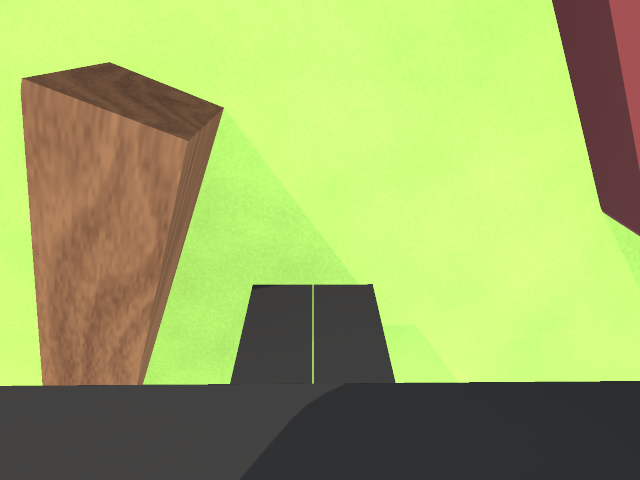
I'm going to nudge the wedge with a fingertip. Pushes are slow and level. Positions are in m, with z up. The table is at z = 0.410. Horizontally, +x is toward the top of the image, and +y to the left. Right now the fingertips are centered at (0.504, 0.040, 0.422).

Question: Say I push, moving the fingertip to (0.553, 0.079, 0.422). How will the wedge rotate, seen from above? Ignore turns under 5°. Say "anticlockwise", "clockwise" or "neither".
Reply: anticlockwise
